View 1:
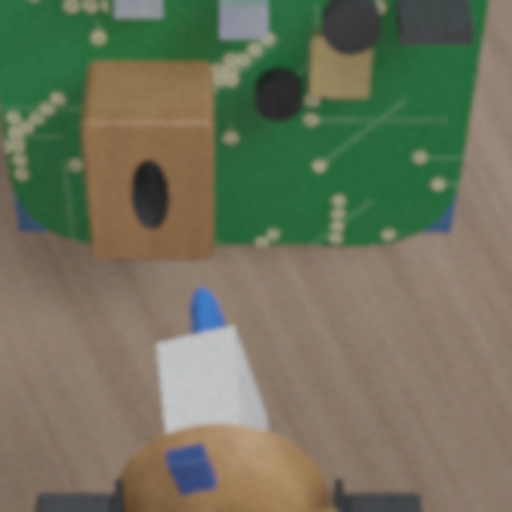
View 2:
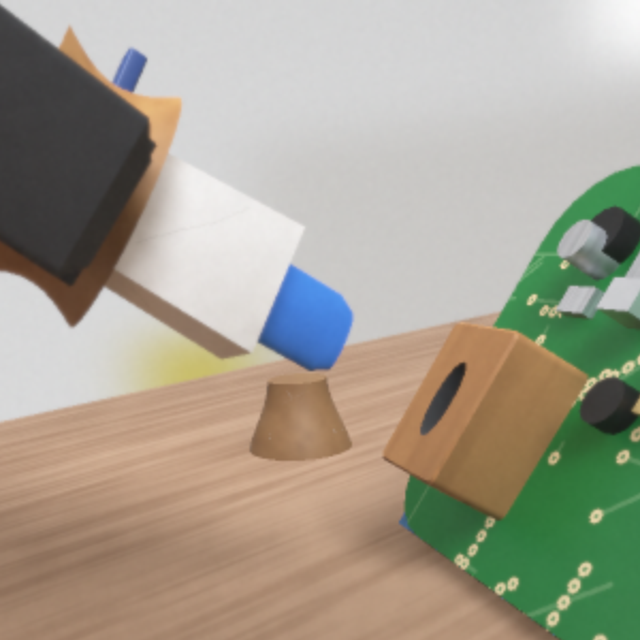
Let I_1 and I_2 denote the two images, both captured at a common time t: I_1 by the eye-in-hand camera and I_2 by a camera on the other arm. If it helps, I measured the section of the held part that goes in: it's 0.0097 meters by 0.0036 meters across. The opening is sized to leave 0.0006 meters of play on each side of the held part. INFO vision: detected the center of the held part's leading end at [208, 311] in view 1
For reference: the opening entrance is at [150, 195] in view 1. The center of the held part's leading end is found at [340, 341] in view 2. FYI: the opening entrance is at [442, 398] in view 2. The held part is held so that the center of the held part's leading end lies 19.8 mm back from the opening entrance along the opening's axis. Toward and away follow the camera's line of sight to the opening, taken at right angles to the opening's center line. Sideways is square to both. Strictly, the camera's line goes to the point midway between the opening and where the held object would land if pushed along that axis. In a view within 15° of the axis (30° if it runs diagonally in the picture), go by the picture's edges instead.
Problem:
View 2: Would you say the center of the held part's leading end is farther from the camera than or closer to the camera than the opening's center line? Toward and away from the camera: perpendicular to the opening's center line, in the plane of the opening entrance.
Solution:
closer
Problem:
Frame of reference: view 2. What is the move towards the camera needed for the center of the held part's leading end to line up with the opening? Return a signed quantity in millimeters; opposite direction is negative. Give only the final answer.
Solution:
-7.4
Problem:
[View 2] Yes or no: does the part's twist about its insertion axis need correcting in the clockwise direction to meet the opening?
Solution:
Yes
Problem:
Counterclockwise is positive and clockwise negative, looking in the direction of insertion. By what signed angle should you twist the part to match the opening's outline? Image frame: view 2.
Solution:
-15°
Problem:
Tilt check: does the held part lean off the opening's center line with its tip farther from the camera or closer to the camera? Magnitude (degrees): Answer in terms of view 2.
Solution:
farther, 4°
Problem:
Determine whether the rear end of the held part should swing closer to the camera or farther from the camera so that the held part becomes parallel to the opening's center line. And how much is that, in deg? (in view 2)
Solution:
farther, 4°
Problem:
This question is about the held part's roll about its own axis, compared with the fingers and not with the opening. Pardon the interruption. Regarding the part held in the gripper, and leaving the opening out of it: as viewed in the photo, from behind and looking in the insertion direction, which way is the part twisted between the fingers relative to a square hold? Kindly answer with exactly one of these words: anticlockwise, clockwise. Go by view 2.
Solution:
anticlockwise
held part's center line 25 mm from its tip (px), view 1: [221, 477]
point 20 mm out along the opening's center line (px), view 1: [143, 307]
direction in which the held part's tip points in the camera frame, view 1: [-0.07, -0.76, 0.65]
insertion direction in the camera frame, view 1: [-0.01, -0.77, 0.64]
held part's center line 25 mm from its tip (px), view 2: [155, 234]
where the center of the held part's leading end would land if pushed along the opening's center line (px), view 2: [468, 413]
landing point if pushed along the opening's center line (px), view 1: [209, 200]
